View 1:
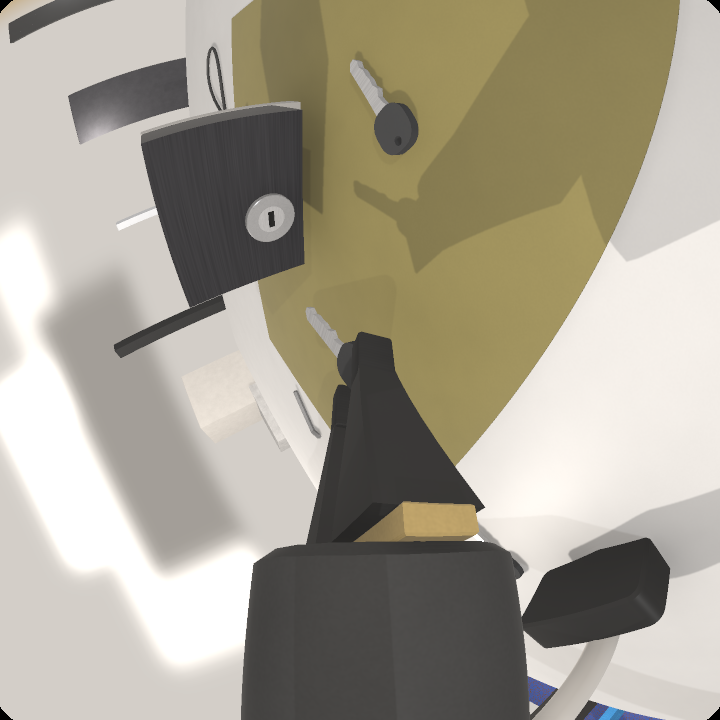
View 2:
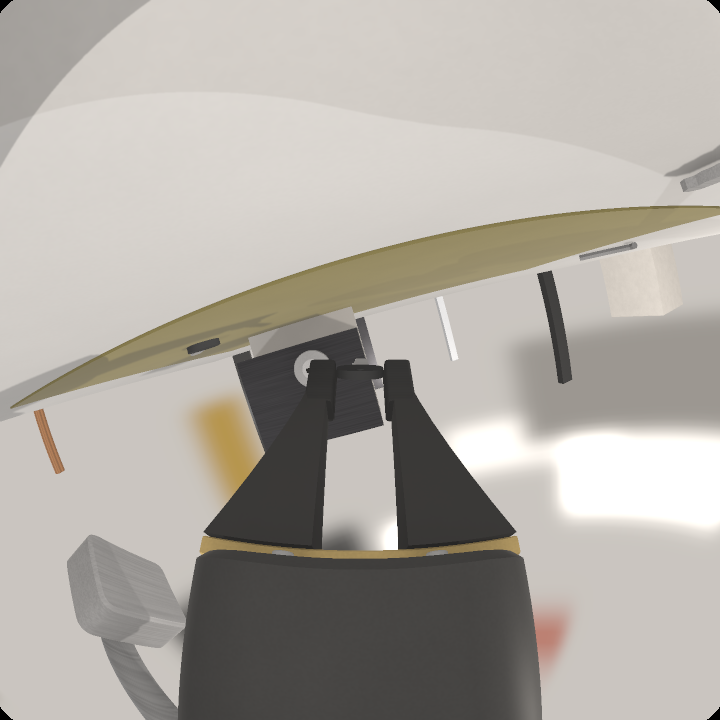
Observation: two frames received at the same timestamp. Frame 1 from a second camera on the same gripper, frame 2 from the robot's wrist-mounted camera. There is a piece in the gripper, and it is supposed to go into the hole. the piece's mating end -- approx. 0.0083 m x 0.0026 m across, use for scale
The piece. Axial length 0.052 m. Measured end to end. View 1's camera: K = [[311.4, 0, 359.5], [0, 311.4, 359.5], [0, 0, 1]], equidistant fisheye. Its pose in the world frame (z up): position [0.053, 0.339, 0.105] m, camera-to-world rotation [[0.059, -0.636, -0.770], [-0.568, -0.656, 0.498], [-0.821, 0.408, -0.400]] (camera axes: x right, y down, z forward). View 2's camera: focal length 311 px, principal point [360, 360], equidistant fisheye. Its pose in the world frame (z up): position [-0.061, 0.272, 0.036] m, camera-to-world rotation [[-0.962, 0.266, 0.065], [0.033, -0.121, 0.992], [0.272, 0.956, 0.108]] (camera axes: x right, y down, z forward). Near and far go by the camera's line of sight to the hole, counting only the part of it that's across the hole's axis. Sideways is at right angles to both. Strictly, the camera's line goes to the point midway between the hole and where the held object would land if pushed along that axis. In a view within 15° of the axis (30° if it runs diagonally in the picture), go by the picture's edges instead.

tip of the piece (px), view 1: [308, 309]
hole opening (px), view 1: [271, 219]
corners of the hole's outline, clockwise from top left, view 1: [267, 212], [273, 210], [275, 226], [269, 227]
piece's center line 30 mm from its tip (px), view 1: [340, 348]
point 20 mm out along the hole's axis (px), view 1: [287, 234]
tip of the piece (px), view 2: [359, 360]
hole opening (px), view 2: [312, 369]
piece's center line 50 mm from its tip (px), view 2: [359, 374]
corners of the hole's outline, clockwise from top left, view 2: [305, 368], [317, 365], [319, 369], [306, 373]
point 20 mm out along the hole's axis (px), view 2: [307, 373]
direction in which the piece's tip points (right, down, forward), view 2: [0.00, -0.11, 0.99]
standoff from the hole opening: 36.7 mm
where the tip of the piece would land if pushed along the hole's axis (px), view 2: [359, 354]
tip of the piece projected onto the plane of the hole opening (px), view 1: [278, 272]
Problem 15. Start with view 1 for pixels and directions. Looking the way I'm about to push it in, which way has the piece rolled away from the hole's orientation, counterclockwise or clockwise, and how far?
Clockwise, 15.8°.
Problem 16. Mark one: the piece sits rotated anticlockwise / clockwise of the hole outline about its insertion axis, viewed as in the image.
clockwise
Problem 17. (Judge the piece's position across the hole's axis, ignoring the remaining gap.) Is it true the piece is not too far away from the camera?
No
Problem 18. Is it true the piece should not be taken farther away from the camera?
Yes
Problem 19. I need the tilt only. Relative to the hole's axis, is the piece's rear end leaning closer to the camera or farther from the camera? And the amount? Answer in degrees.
0.0 degrees
